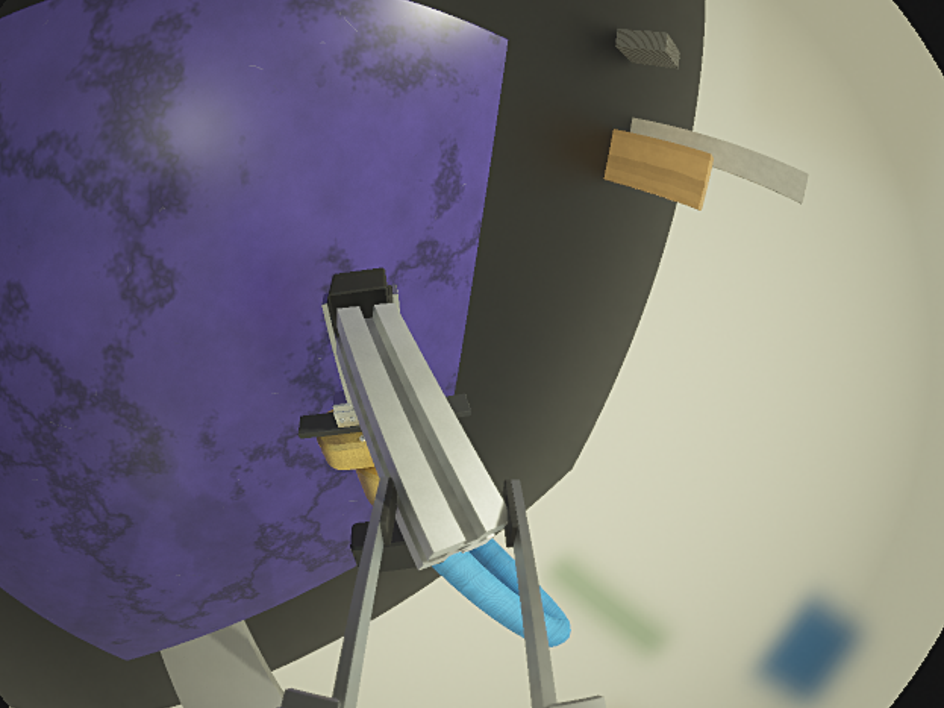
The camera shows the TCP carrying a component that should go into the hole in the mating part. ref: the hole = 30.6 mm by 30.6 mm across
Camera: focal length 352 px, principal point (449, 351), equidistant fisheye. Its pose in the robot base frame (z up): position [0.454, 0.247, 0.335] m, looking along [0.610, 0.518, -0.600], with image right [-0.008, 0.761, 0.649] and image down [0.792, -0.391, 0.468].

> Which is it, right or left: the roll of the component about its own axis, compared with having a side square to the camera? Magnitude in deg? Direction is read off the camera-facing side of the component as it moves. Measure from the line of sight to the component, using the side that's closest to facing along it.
21° right
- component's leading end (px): (364, 328)

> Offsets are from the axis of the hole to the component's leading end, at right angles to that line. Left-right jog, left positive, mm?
2 mm

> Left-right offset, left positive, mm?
-2 mm

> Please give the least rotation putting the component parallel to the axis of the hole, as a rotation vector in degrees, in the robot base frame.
[14, -12, -6]

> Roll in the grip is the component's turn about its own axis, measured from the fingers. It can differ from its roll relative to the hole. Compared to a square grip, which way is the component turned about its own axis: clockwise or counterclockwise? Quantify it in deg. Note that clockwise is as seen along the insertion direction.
15° clockwise

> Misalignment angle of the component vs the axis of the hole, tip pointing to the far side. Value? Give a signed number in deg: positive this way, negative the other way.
-12

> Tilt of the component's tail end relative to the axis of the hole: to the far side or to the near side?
far side
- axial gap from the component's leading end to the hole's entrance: 12 mm

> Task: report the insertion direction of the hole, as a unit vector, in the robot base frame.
[0.06, 0.48, -0.87]

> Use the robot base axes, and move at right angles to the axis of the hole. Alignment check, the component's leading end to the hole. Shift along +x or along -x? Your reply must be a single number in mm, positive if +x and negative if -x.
0

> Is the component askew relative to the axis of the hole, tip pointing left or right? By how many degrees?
16° left
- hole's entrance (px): (361, 317)

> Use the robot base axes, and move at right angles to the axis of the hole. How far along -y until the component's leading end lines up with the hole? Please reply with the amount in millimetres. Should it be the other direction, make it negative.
2
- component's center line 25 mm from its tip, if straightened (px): (364, 354)
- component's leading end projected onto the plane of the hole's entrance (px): (364, 317)
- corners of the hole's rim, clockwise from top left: (329, 296), (385, 288), (391, 336), (339, 343)

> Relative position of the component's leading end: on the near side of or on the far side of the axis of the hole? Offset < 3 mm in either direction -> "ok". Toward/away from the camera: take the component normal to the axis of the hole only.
ok
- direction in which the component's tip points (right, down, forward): [-0.42, -0.69, 0.59]

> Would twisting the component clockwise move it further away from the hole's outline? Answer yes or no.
Yes

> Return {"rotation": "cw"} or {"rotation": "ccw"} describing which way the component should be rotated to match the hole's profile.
{"rotation": "ccw"}
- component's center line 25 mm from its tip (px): (377, 361)
